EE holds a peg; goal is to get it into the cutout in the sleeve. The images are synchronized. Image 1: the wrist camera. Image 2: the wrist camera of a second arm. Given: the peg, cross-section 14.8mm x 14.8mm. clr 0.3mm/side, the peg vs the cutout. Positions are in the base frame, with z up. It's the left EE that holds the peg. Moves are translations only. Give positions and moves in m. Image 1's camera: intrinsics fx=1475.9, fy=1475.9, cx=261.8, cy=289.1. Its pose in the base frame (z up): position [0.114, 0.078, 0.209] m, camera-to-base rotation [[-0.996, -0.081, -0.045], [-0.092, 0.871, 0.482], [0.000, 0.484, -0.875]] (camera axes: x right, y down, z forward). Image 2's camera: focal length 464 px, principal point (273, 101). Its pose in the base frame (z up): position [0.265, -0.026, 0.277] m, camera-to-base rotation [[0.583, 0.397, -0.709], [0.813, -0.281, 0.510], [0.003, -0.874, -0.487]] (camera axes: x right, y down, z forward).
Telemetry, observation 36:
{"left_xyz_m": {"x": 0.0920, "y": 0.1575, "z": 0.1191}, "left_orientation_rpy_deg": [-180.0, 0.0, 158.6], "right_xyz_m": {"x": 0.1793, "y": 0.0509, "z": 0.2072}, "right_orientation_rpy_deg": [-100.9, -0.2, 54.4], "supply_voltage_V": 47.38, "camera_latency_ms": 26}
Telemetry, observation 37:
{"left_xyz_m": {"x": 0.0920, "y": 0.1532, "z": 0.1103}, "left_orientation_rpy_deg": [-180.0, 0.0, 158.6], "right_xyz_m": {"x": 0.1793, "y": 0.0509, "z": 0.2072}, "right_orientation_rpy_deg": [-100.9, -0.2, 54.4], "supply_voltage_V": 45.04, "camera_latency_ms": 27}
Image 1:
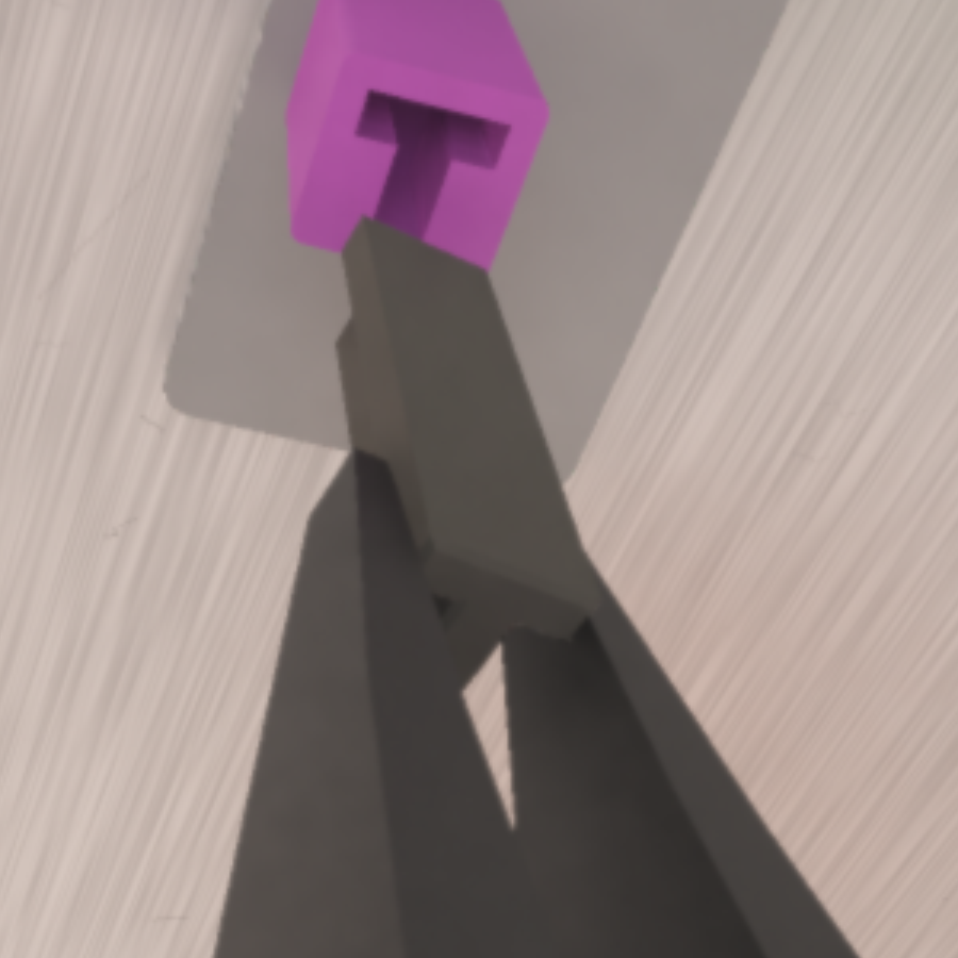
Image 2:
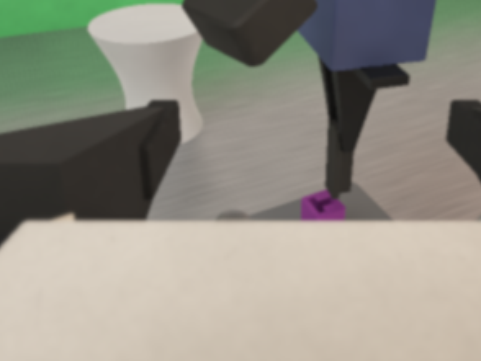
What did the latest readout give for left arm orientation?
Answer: [-180.0, 0.0, 158.6]
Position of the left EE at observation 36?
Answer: {"x": 0.0920, "y": 0.1575, "z": 0.1191}
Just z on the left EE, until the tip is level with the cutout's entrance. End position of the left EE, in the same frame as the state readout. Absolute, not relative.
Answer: {"x": 0.0920, "y": 0.1532, "z": 0.1056}
